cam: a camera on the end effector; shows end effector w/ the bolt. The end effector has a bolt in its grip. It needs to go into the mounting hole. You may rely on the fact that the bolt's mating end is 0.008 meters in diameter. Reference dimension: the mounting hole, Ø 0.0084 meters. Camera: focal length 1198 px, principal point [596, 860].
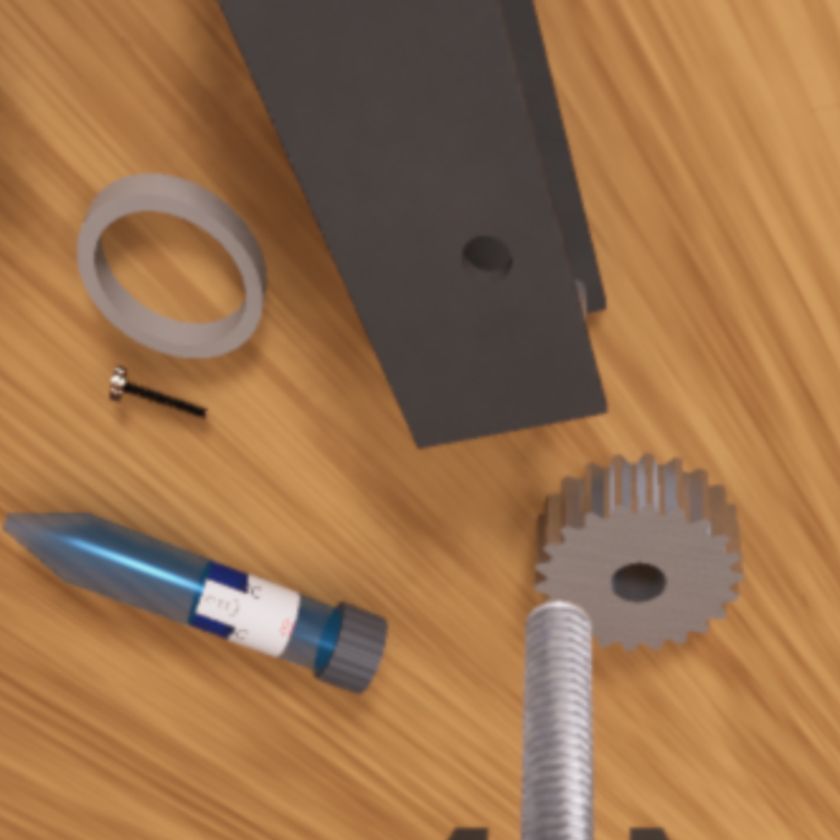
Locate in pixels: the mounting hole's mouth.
[486, 259]
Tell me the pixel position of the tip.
[558, 622]
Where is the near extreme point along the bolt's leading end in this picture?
[560, 600]
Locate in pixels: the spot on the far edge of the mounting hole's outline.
[486, 283]
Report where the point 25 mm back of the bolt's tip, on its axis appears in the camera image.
[557, 797]
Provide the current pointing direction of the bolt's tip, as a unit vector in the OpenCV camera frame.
[-0.01, -0.86, 0.52]
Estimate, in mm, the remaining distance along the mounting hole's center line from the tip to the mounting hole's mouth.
88.3 mm
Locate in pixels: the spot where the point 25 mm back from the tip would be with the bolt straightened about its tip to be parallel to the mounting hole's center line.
[554, 799]
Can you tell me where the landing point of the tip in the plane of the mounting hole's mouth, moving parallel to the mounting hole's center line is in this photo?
[567, 190]
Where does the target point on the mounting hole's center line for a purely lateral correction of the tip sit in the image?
[454, 684]
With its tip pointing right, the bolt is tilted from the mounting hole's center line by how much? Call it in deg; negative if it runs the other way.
-0.7
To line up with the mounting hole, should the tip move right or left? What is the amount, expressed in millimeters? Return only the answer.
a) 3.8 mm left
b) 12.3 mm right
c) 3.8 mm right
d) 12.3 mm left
d
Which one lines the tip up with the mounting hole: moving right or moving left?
Left
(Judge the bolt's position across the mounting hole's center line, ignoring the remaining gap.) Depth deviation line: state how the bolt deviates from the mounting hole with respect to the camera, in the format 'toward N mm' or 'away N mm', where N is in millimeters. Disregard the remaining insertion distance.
toward 12.8 mm
